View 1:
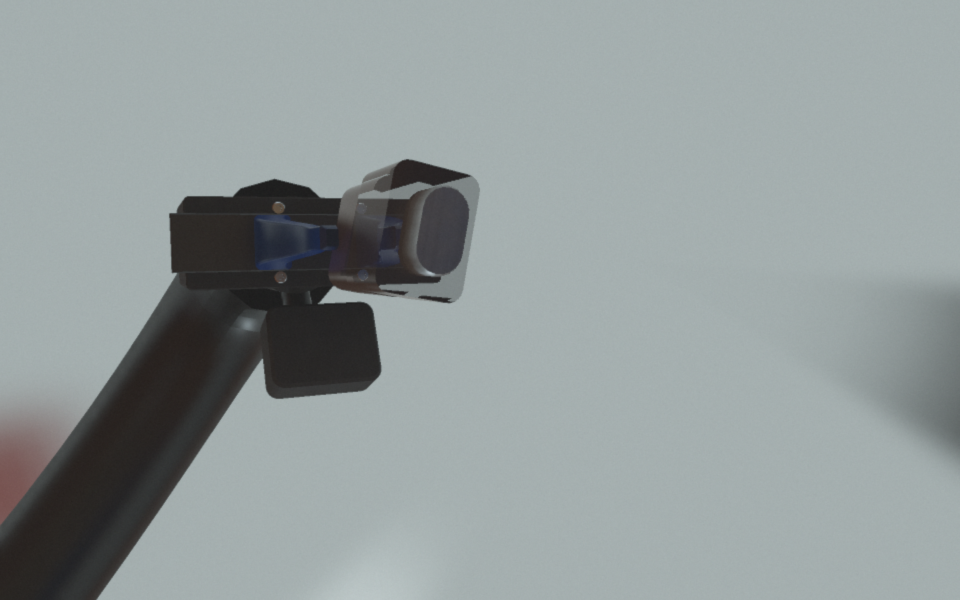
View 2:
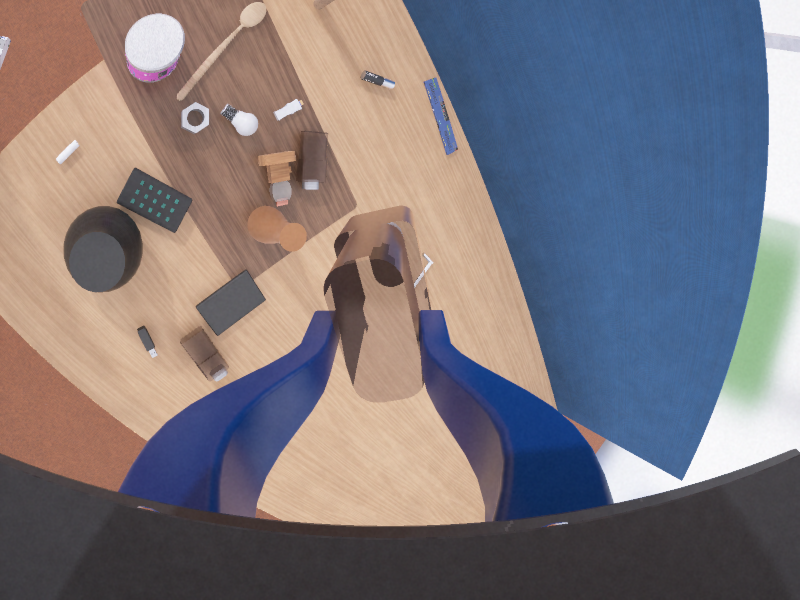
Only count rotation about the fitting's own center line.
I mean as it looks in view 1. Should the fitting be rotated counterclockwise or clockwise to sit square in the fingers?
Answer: Counterclockwise
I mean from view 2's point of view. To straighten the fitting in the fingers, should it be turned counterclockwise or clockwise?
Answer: Clockwise
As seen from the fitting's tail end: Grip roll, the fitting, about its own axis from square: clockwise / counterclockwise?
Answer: Counterclockwise
